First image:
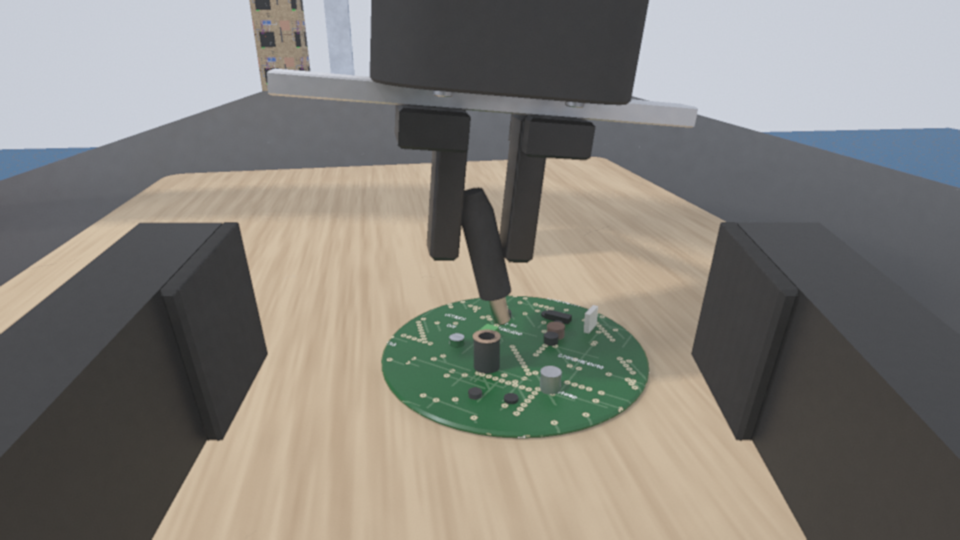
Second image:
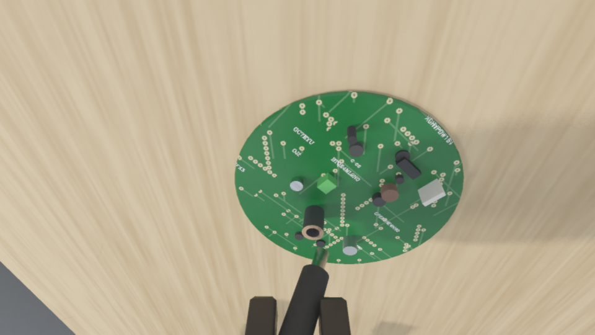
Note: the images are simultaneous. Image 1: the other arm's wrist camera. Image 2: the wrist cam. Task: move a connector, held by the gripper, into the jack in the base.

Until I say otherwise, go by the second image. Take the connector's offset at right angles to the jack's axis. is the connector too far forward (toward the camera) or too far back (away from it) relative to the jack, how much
too far back, 3.1 mm

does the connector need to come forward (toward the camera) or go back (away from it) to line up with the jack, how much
forward, 3.1 mm

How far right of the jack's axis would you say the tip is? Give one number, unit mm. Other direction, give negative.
4.7

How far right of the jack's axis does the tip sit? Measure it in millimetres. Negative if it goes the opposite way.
4.7

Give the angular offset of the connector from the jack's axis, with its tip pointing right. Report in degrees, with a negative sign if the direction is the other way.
12

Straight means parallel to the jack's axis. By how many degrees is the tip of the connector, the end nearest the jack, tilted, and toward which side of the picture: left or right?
12° to the right
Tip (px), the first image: (502, 322)
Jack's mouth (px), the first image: (486, 336)
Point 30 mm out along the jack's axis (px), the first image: (486, 252)
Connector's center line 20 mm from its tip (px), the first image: (489, 268)
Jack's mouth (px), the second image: (312, 232)
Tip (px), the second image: (322, 250)
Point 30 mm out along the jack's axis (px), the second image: (306, 301)
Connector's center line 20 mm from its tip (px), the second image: (308, 294)
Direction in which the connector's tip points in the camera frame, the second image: [0.32, -0.57, 0.76]
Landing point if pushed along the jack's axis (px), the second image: (323, 238)
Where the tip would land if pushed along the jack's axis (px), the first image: (502, 339)
